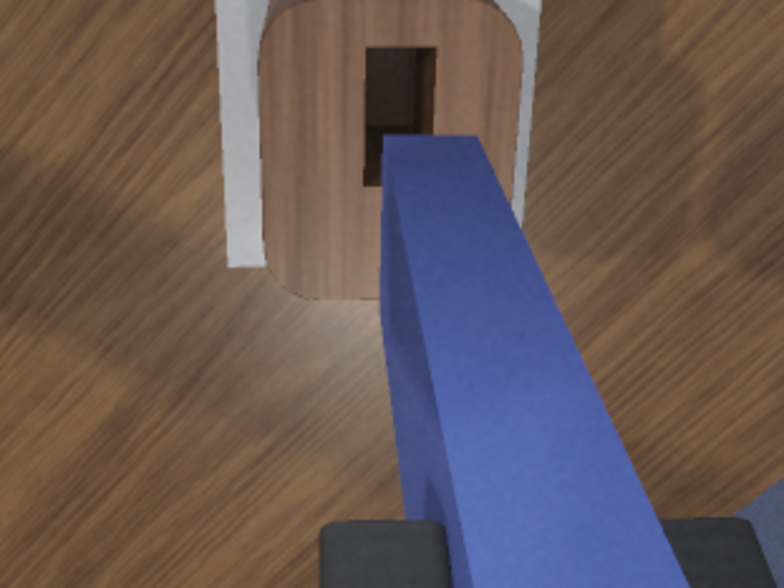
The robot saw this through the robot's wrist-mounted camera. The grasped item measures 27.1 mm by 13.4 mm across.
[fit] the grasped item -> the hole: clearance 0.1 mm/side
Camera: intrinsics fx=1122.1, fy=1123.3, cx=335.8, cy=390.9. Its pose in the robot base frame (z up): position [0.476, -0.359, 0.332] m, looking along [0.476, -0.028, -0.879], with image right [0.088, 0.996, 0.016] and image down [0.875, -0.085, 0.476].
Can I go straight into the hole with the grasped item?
Yes. It's lined up and straight, so guide it straight in.
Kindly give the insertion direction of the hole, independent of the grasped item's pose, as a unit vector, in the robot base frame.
[0.00, 0.00, -1.00]
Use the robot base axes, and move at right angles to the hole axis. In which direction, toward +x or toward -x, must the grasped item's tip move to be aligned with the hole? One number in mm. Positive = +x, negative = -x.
0.0
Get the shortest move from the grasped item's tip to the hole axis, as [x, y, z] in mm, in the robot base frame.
[0.0, -0.1, 0.0]
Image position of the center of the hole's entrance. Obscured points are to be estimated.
(399,118)
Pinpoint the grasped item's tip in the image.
(426,225)
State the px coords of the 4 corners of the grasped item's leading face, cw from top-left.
(382,134), (476,134), (466,308), (379,309)
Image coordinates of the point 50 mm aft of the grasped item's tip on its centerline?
(467,384)
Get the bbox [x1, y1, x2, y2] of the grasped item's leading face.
[379, 134, 476, 309]
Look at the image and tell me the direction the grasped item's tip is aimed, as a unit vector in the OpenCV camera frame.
[-0.02, -0.47, 0.88]
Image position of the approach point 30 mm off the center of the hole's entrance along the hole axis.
(410,165)
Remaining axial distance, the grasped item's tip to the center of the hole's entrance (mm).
59.6 mm
